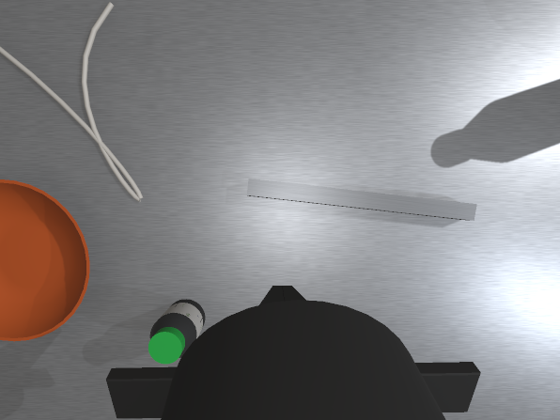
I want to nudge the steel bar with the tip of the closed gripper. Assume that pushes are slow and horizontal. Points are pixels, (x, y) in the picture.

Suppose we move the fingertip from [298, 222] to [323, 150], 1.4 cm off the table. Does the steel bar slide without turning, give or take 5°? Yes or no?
No
